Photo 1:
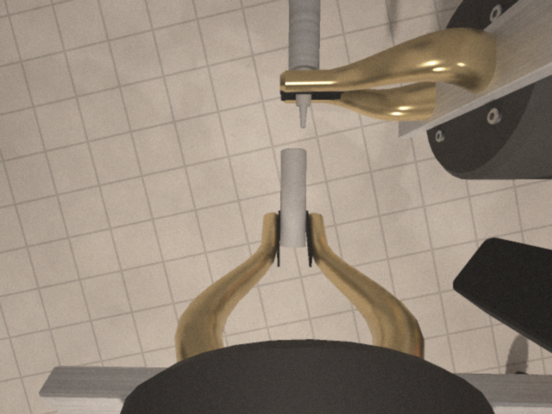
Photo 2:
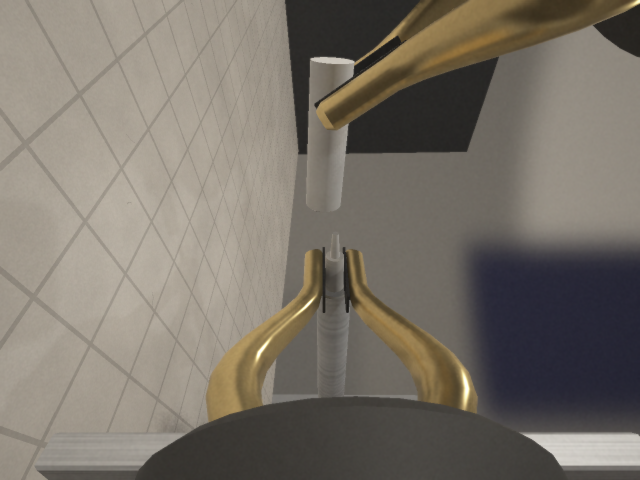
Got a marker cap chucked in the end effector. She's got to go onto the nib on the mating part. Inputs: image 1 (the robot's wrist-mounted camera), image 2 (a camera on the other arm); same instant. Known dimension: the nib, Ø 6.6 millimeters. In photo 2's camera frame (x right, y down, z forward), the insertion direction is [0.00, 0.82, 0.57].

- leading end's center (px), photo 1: (293, 150)
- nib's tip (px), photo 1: (303, 127)
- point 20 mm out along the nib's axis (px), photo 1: (302, 178)
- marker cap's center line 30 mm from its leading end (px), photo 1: (293, 224)
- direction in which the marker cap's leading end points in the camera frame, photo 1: [0.01, -1.00, 0.01]
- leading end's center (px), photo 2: (323, 204)
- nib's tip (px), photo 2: (335, 233)
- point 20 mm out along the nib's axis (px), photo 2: (337, 173)
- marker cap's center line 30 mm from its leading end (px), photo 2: (329, 99)
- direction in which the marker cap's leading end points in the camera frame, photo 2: [-0.05, 0.82, 0.58]
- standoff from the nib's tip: 0.008 m
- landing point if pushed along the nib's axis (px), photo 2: (323, 227)
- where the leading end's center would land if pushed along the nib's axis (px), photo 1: (293, 129)
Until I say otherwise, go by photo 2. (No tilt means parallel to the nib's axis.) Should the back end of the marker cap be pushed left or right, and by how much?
Left, 3°
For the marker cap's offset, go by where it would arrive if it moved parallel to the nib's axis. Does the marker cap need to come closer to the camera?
Yes.
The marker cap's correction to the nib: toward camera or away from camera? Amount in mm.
Toward camera, 3 mm.
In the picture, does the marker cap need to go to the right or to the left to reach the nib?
It needs to go to the right.
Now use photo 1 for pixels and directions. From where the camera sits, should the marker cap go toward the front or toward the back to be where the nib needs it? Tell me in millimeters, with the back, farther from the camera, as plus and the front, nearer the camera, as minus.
-4 mm
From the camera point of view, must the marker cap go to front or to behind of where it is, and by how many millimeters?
To front, 4 mm
